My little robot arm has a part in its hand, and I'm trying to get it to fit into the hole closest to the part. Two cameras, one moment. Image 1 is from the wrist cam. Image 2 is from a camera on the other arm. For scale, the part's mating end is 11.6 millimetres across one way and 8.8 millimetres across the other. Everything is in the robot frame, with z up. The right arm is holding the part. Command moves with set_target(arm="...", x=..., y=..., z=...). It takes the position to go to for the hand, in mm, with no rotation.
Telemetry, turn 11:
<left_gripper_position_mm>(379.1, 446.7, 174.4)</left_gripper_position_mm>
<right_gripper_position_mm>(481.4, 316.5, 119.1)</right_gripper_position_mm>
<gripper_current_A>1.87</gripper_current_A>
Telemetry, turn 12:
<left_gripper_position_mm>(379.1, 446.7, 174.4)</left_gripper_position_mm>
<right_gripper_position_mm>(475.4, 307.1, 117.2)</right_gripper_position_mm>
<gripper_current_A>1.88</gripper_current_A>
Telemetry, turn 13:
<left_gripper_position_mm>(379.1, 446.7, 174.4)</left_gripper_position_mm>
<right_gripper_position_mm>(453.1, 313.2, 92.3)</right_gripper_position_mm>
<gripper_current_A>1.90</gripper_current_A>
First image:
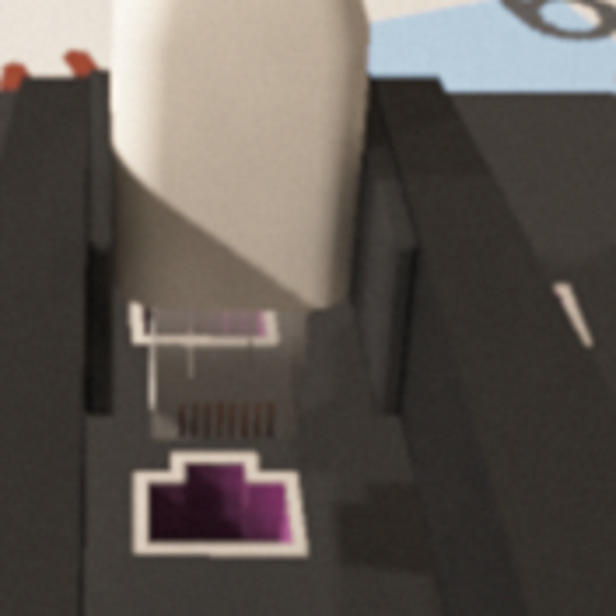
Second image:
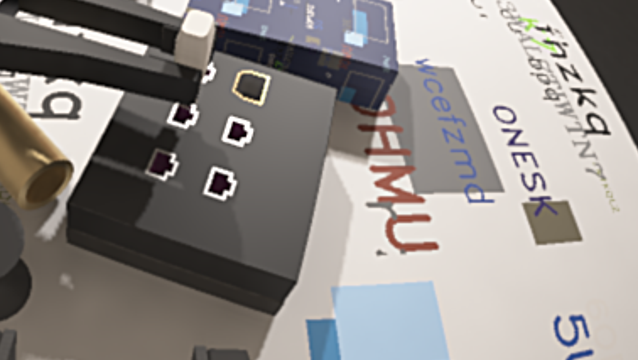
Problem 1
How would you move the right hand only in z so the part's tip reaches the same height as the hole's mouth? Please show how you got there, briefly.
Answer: Now at (453.1, 313.2, 92.3)
Move by (0.0, 0.0, -10.9)
x: 453.1 + 0.0 = 453.1
y: 313.2 + 0.0 = 313.2
z: 92.3 - 10.9 = 81.4
Final answer: set_target(arm="right", x=453.1, y=313.2, z=81.4)
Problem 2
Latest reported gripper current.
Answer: 1.90 A
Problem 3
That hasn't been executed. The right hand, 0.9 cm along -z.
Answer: set_target(arm="right", x=453.1, y=313.2, z=83.3)
